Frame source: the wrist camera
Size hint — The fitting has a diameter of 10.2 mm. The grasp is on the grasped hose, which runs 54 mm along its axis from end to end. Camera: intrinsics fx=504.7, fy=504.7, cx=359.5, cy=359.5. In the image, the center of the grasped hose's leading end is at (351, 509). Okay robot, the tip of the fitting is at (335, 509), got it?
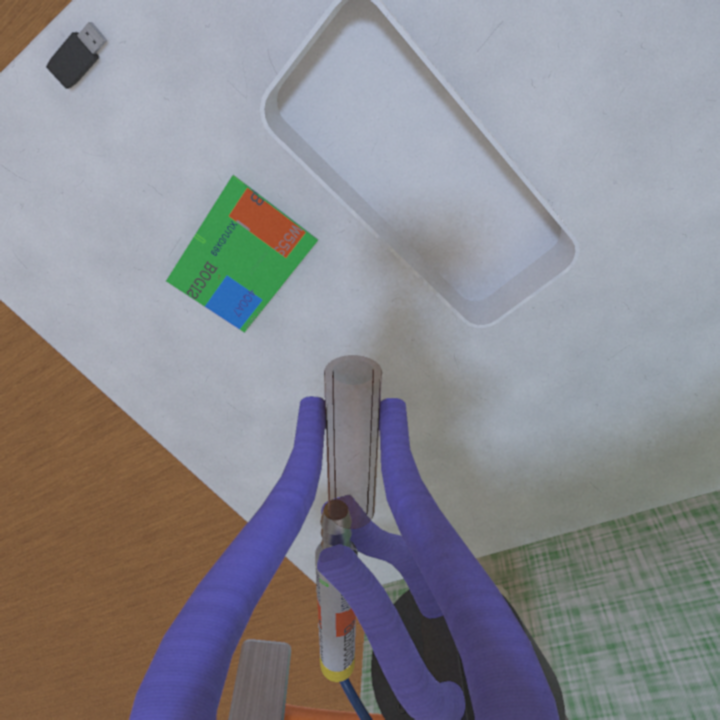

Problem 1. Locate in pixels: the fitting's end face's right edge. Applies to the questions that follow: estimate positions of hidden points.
(348, 509)
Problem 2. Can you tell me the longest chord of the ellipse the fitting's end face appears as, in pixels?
25 px
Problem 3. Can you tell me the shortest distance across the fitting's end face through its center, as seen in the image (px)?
21 px
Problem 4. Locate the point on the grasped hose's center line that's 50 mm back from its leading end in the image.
(353, 384)
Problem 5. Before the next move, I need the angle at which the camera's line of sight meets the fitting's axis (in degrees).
37 deg
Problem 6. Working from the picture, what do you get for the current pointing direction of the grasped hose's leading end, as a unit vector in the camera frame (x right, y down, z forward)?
[-0.02, 0.81, 0.58]
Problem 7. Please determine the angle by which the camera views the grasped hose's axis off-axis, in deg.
38 deg
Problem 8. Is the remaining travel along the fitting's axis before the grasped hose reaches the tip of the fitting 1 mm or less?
yes
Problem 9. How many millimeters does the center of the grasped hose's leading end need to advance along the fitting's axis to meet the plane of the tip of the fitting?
0.3 mm
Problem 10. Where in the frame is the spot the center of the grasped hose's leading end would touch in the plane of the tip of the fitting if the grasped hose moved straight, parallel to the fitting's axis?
(351, 510)
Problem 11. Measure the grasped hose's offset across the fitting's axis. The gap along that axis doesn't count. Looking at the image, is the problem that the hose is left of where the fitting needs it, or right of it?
It's right of it.
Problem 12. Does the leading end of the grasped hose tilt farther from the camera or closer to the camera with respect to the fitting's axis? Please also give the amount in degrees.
closer, 1 deg
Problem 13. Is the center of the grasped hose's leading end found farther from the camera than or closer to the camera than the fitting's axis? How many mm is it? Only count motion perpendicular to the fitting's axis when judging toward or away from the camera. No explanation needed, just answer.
closer, 0.2 mm
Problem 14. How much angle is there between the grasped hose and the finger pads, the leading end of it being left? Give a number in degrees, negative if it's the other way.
0
